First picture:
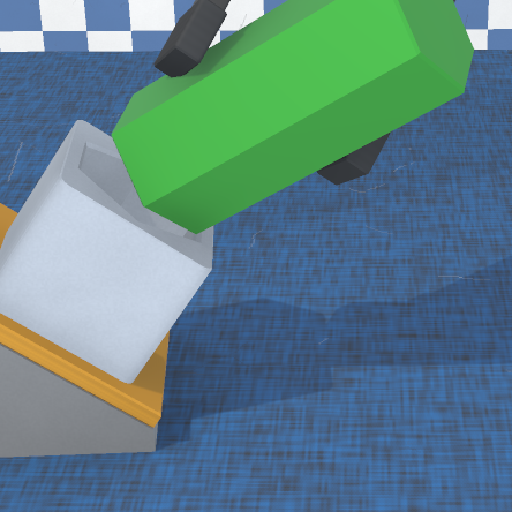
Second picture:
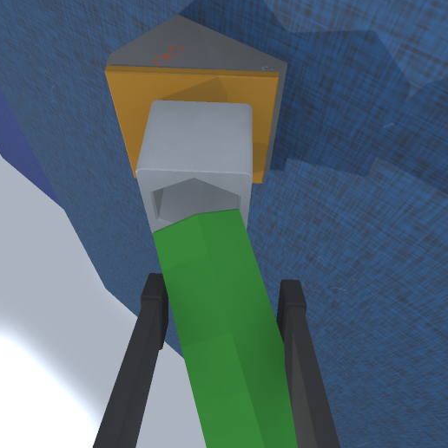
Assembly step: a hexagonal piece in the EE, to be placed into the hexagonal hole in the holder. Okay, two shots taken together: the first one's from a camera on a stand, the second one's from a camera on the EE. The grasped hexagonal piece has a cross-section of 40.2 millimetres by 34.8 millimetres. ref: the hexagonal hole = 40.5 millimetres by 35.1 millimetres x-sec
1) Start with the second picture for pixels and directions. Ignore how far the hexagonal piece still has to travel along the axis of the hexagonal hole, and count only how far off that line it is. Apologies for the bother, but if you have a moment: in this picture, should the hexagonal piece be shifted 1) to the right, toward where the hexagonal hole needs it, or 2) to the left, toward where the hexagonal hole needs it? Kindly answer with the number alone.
2
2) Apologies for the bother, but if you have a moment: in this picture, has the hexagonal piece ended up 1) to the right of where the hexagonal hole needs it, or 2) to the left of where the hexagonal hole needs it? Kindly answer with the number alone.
1
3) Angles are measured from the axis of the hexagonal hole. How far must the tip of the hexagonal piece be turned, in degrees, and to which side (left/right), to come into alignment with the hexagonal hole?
21.3 degrees, right
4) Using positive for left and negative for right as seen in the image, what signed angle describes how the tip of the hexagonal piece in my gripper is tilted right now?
21.3°
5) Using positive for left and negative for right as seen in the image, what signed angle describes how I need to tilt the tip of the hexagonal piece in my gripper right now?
-21.3°
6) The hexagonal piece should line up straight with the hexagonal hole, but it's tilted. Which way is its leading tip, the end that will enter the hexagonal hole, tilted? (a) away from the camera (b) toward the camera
b
